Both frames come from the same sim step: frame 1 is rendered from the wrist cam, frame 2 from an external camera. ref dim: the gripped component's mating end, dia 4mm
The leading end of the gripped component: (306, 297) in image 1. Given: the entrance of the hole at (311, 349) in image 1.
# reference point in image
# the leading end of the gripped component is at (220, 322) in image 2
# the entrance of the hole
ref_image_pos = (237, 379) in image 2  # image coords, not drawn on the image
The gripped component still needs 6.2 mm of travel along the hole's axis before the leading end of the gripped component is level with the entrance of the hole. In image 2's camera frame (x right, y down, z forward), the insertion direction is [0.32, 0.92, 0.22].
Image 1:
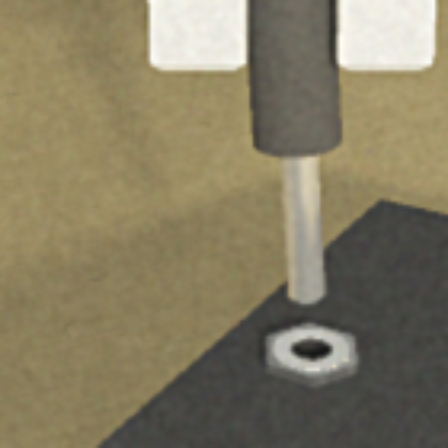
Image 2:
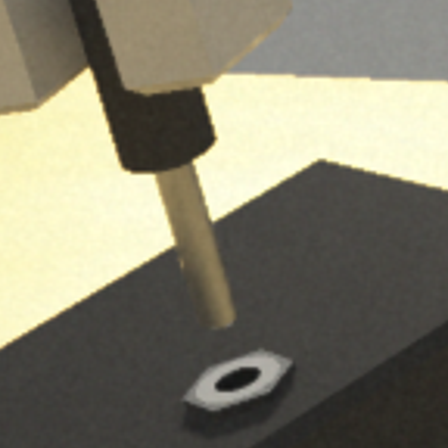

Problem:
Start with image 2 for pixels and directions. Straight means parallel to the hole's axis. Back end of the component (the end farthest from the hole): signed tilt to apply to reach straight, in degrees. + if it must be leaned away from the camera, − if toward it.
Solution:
2°
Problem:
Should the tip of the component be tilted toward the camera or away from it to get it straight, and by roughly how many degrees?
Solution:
Toward the camera, 2°
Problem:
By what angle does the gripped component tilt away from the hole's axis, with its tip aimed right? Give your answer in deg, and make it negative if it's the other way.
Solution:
-3
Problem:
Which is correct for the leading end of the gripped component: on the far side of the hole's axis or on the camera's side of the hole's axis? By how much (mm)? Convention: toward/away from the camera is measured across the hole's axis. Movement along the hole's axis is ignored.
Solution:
0 mm
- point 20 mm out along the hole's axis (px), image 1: (313, 178)
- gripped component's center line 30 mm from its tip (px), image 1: (291, 30)
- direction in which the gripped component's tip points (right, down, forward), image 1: [0.06, 0.97, 0.23]
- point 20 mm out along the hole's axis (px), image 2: (168, 191)
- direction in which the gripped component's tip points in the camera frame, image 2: [0.27, 0.93, 0.25]
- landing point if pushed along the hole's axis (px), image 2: (242, 380)
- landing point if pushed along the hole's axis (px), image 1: (306, 348)
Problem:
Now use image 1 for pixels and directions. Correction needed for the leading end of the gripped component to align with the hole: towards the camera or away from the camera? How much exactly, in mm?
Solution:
0 mm
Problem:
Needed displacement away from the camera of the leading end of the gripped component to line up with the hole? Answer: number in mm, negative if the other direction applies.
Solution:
0
